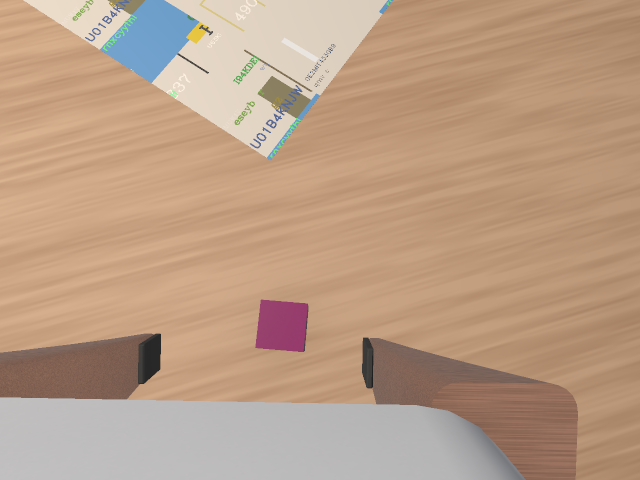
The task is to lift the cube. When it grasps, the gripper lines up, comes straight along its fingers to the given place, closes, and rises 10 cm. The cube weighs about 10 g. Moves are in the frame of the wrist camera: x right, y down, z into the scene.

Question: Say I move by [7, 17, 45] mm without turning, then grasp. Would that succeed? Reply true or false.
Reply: false

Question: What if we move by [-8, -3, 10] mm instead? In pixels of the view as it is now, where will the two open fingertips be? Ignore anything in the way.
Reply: [151, 336] and [340, 339]

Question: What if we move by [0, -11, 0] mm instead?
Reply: [161, 322] and [362, 326]

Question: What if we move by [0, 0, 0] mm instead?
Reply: [161, 351] and [362, 355]

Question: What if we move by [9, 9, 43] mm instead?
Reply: [212, 345] and [370, 348]

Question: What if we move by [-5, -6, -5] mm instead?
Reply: [143, 338] and [351, 342]
